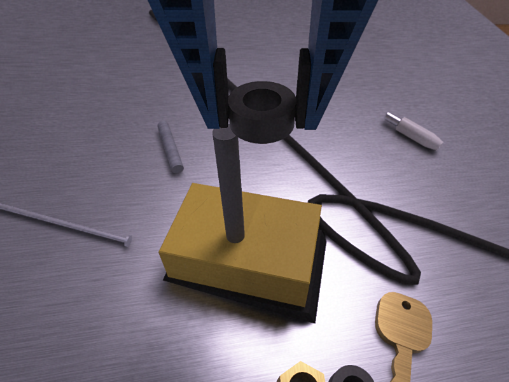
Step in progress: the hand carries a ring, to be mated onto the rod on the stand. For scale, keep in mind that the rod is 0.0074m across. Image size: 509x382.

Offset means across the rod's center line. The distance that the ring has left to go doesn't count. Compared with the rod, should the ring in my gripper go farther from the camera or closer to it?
It should go farther from the camera.
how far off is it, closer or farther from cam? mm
closer, 8.9 mm
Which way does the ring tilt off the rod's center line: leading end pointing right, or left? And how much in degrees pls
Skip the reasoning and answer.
0°
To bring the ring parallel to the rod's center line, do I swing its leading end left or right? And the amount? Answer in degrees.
0°
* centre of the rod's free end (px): (225, 131)
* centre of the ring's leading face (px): (262, 123)
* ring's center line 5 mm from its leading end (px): (262, 107)
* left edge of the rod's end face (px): (212, 132)
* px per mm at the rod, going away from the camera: 2.2
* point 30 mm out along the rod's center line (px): (214, 29)
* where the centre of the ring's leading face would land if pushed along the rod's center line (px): (262, 150)
